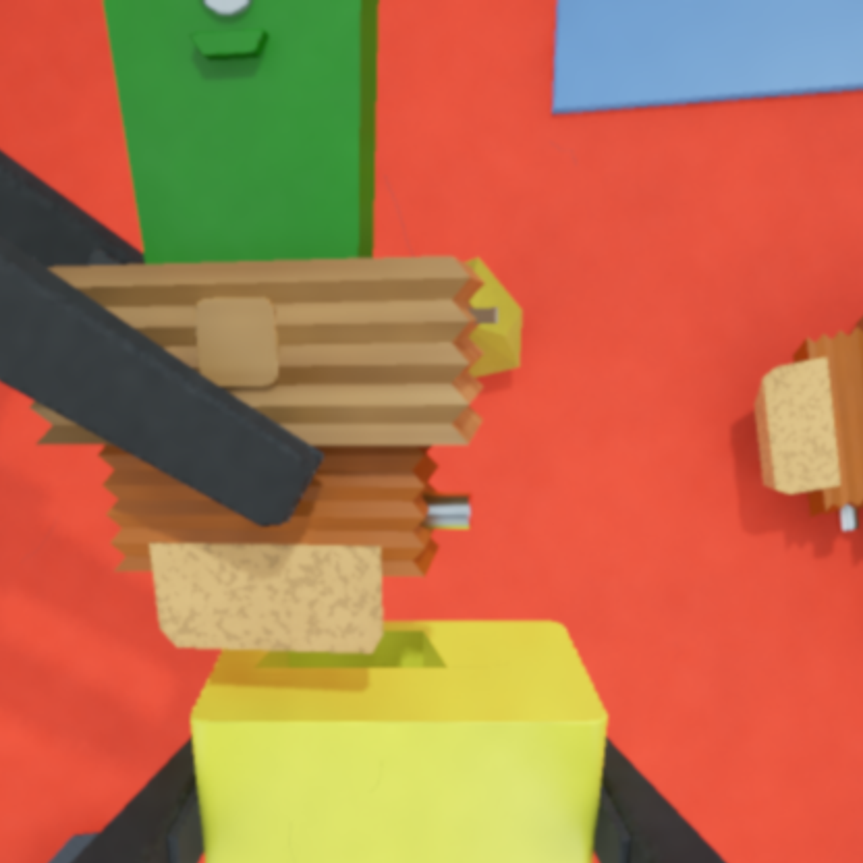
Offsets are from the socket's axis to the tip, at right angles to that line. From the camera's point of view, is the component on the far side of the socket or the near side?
The near side
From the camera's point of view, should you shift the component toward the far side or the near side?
The far side
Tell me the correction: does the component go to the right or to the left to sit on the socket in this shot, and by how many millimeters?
To the right, 7.7 millimeters
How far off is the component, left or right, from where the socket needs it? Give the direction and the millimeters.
7.7 mm left
